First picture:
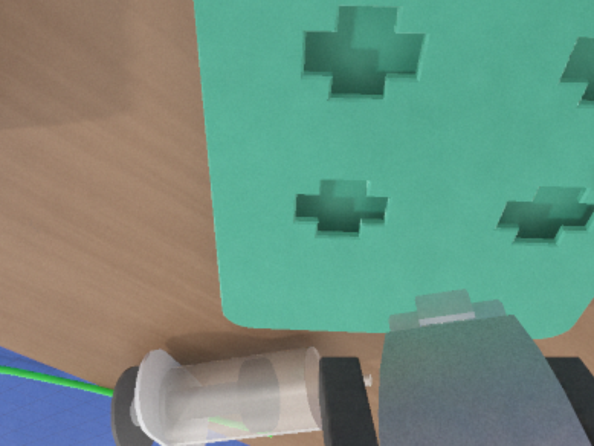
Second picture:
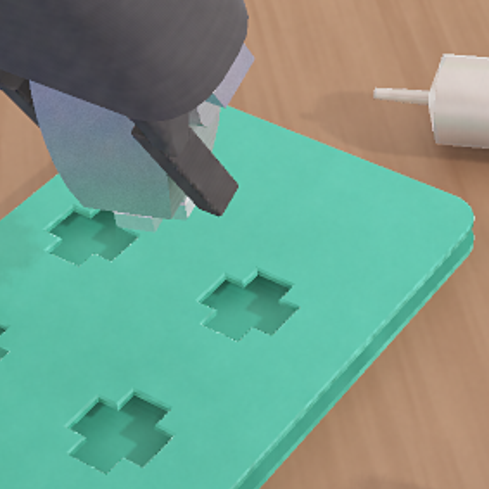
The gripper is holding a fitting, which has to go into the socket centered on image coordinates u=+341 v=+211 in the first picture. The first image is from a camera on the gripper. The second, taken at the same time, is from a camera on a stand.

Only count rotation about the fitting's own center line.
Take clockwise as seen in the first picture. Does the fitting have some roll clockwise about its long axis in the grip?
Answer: no
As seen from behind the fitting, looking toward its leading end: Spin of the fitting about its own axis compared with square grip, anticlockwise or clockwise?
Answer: anticlockwise
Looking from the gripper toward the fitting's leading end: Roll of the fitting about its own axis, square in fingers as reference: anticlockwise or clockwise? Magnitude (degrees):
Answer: anticlockwise, 17 degrees
